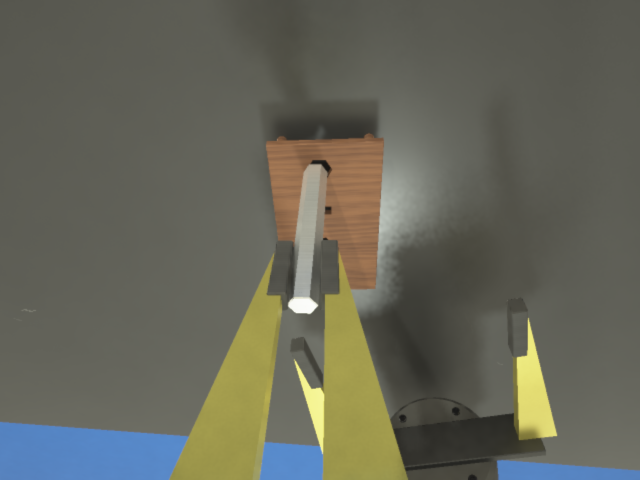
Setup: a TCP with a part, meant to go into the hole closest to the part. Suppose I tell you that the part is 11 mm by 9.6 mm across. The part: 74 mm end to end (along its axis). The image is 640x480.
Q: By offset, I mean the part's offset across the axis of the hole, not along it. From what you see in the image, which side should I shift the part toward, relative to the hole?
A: The right

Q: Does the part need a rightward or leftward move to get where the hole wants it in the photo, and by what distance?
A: Rightward, 1.8 mm

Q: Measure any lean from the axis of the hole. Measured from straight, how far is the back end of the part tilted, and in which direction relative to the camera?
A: 8.6°, away from the camera

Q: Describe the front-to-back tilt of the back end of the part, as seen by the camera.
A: Leaning away from the camera

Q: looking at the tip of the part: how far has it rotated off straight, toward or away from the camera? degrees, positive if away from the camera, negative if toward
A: -8.6°

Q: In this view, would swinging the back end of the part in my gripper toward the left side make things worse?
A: Yes

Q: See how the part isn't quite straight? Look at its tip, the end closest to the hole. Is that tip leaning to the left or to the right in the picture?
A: Right

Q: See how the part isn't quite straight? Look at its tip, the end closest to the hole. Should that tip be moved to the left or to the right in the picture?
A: Left
